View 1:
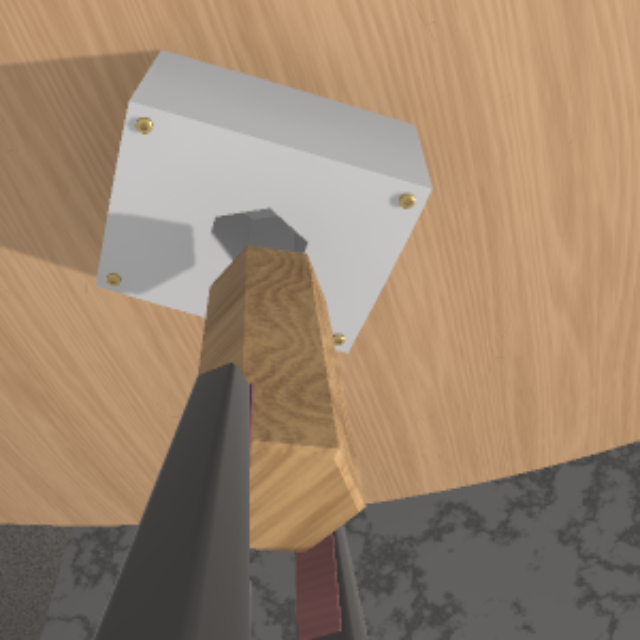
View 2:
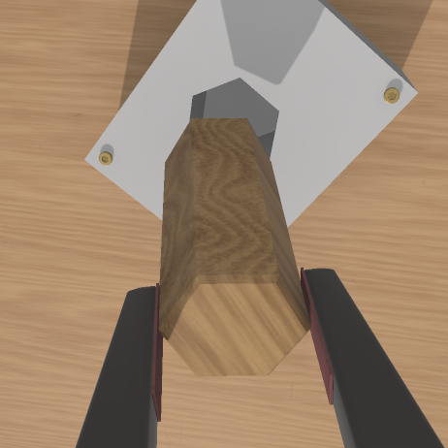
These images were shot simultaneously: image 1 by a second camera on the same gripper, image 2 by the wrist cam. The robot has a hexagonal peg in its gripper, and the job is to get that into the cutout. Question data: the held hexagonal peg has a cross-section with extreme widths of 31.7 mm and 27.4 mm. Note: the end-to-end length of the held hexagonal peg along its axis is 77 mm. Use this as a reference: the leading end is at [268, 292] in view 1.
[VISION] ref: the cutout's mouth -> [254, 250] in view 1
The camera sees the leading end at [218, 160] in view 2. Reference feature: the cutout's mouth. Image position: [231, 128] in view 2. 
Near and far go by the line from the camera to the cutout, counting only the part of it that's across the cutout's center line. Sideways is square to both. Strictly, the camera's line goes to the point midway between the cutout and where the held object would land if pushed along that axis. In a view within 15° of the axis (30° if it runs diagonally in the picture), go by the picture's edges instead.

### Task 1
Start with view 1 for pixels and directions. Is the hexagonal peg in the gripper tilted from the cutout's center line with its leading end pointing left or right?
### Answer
left
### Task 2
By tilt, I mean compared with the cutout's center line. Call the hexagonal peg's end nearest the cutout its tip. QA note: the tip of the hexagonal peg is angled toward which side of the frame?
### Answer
Left
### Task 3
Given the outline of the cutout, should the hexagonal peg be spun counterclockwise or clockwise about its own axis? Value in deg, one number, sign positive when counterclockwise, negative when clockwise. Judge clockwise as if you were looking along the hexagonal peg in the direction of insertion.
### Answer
23.1
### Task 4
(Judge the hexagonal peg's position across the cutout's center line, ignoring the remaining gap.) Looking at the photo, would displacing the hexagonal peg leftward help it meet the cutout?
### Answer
Yes
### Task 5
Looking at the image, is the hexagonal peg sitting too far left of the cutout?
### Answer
No
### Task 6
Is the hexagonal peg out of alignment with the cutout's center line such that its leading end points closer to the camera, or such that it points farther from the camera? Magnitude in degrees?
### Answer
13.2° farther
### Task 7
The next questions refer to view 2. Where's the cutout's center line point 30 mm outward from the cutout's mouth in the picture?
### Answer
[220, 155]
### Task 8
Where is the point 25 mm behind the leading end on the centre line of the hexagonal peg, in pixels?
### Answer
[222, 202]
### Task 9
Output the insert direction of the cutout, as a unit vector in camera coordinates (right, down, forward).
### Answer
[0.15, -0.48, 0.87]
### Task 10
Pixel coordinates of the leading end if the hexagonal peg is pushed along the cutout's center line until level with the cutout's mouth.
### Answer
[225, 143]
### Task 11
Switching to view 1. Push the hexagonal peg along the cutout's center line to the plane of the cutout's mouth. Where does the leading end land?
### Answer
[273, 251]
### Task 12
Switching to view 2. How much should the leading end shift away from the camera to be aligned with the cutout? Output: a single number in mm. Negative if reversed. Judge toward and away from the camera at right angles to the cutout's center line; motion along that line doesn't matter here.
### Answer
-5.4
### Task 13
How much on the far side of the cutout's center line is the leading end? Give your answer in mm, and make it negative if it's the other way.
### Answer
5.4
